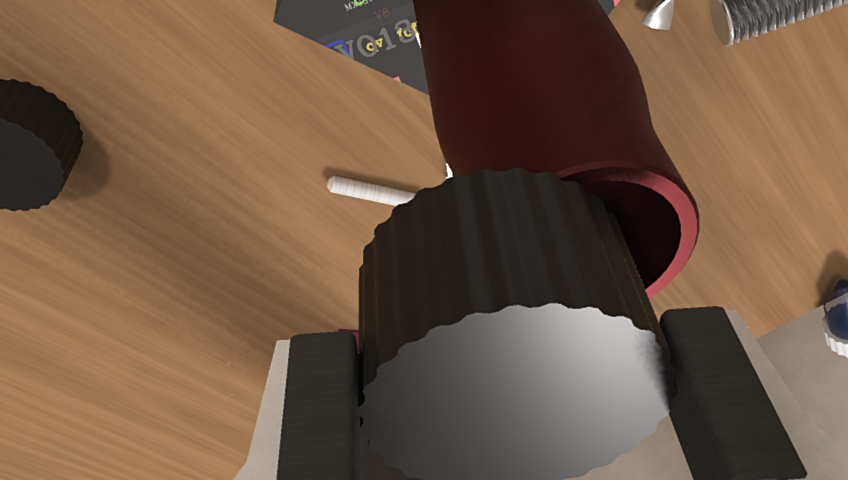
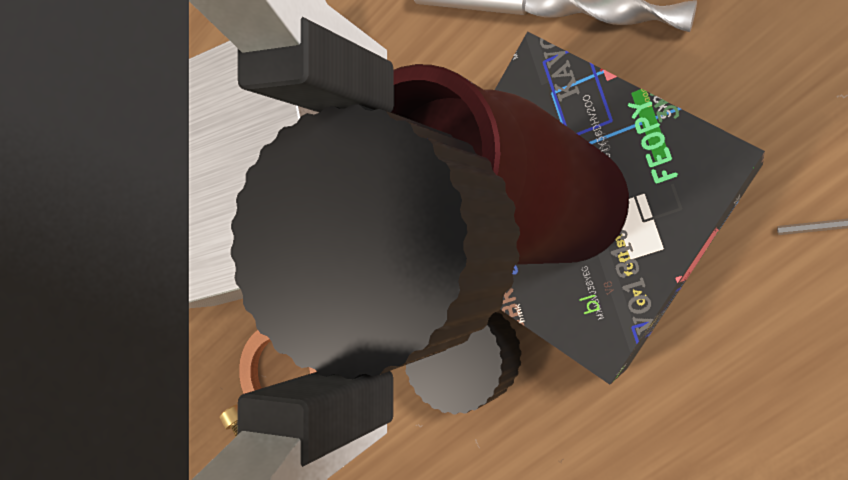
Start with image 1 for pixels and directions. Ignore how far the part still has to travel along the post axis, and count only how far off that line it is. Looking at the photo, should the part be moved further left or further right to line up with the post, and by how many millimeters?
Further right, 17 mm
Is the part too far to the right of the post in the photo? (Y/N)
N
